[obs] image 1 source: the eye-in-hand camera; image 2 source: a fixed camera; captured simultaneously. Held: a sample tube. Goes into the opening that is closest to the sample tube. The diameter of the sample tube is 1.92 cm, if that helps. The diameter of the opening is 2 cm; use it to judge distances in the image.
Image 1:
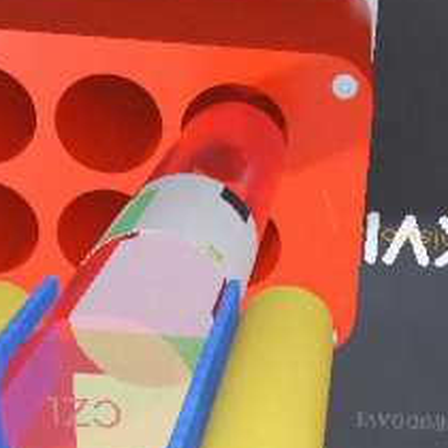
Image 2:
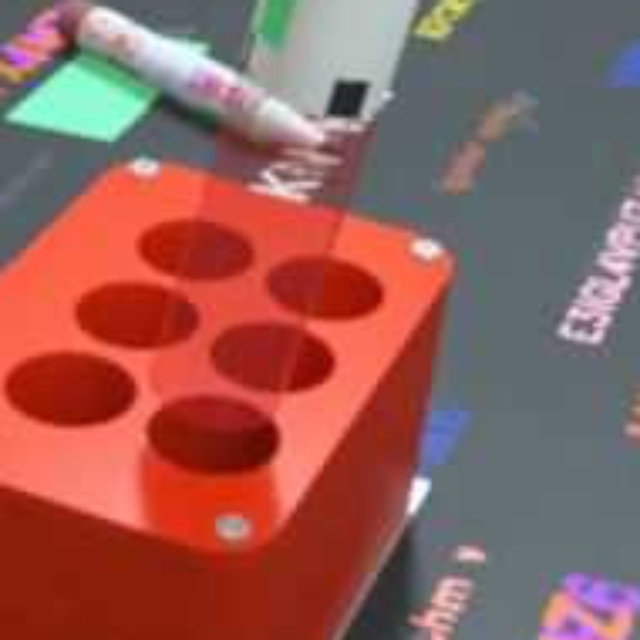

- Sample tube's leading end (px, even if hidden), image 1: (233, 152)
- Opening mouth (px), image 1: (234, 133)
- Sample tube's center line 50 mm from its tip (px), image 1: (191, 234)
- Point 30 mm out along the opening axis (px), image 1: (215, 202)
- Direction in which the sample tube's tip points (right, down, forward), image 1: [0.00, -0.22, 0.98]
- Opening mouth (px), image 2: (213, 434)
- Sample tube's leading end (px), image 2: (213, 392)
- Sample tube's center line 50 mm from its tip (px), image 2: (306, 99)
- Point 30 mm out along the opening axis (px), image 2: (232, 260)
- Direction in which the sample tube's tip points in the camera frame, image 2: [-0.28, 0.79, 0.54]
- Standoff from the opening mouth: 8 mm
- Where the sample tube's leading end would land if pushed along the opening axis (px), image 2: (208, 435)
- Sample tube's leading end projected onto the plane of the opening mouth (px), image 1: (237, 136)
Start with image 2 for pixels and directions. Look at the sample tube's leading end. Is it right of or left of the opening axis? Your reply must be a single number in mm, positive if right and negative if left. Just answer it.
-1
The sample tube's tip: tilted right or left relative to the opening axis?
Left
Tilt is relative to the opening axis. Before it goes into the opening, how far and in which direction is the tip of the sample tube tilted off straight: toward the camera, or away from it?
2° away from the camera
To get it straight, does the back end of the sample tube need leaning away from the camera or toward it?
Away from the camera
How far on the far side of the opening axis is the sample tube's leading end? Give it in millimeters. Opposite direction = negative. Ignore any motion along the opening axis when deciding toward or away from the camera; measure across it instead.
0
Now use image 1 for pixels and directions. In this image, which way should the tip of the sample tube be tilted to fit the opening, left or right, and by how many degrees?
Left, 3 degrees
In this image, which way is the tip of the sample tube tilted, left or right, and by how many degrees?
Right, 3 degrees
